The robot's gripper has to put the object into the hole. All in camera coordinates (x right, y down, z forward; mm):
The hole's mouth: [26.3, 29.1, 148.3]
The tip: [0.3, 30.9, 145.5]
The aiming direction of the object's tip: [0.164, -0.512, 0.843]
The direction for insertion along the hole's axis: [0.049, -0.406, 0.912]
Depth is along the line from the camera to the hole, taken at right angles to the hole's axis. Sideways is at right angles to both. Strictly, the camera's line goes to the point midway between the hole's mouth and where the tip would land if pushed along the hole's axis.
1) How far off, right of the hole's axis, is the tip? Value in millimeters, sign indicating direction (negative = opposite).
-25.7
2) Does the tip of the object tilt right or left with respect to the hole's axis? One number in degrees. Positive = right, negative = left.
7
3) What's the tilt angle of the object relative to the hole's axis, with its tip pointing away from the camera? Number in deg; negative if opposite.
-7
